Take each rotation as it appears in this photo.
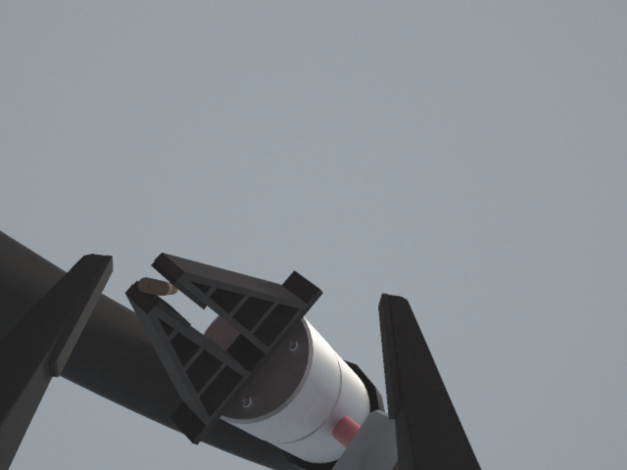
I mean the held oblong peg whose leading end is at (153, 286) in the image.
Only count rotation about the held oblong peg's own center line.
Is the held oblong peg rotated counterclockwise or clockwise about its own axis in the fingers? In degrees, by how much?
Counterclockwise, 28 degrees

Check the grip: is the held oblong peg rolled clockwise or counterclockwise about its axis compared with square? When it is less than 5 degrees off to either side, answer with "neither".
Counterclockwise
